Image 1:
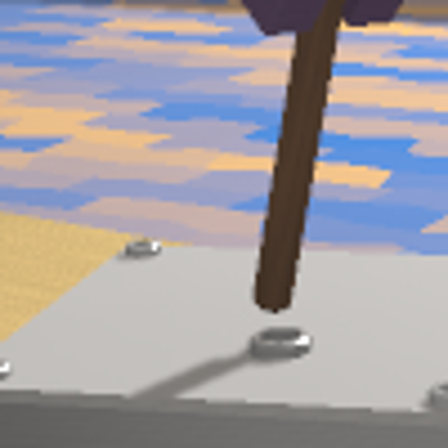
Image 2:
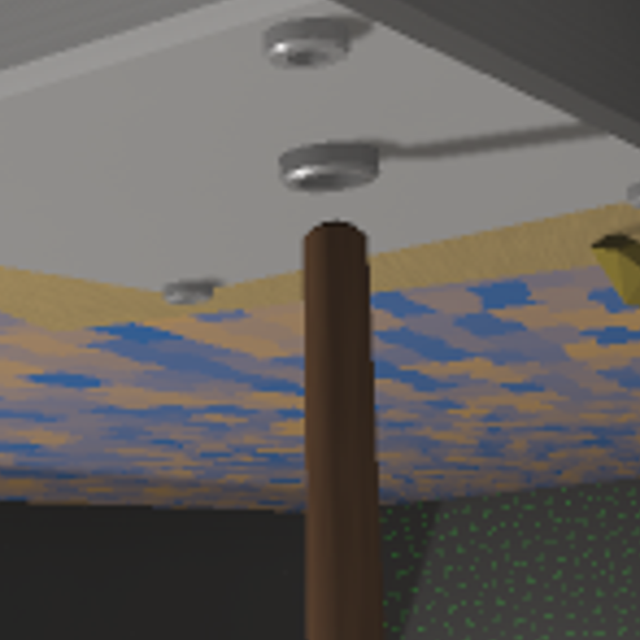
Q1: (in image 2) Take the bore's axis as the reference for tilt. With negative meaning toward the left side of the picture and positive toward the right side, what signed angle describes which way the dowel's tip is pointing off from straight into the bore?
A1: +4°

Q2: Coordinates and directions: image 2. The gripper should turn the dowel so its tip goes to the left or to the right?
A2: So the tip goes to the left.

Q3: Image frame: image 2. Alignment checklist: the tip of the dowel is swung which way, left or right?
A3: right

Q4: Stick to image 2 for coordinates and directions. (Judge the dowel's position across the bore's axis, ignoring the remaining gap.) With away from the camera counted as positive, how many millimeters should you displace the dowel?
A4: -1.4 mm

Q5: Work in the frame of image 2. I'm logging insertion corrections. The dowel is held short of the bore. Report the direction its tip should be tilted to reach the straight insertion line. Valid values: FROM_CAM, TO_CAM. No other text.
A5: TO_CAM
